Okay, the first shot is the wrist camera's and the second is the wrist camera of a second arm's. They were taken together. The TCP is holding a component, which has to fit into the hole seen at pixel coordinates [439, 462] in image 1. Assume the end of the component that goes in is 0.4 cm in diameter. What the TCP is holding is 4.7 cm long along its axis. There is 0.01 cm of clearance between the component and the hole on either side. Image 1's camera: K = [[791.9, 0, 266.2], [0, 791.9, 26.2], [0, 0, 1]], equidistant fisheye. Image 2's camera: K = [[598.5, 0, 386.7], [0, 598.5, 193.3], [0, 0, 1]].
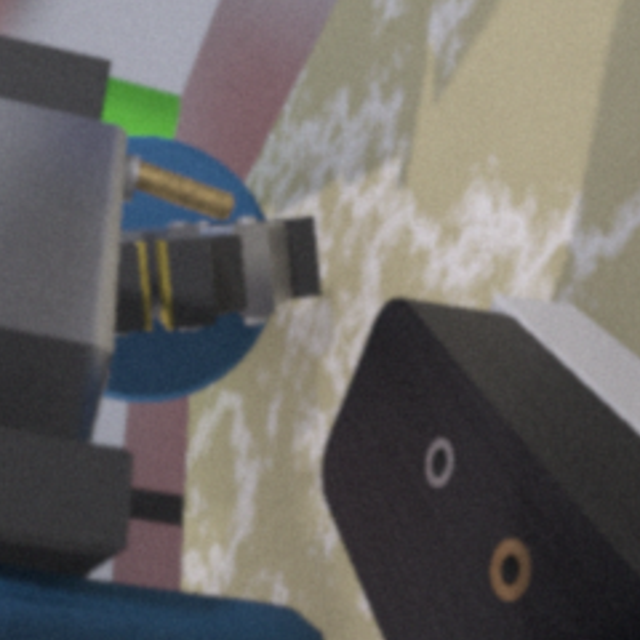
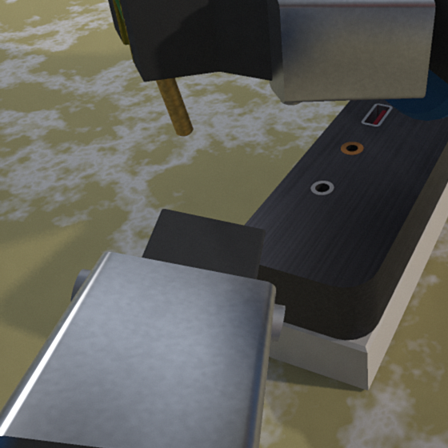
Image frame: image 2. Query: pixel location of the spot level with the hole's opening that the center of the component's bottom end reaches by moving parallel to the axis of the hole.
[208, 229]

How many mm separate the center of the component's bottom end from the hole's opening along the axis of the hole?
30 mm

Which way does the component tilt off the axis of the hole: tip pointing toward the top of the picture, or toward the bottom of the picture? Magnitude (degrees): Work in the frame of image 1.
6° down

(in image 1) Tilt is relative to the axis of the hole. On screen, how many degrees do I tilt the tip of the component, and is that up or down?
6°, up

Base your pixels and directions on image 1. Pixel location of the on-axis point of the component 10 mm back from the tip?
[163, 184]

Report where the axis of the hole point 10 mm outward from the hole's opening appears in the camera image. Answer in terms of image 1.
[370, 457]

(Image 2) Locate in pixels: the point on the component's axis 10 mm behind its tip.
[171, 95]

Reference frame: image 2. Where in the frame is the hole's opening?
[322, 187]

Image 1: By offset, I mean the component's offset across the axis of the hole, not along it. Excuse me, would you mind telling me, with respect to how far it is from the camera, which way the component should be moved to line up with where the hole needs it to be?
Nearer the camera

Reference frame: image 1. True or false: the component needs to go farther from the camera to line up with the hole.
False

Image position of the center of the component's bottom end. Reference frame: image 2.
[185, 133]

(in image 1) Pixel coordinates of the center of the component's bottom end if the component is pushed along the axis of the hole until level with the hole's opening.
[420, 249]

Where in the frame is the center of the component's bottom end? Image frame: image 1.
[230, 208]
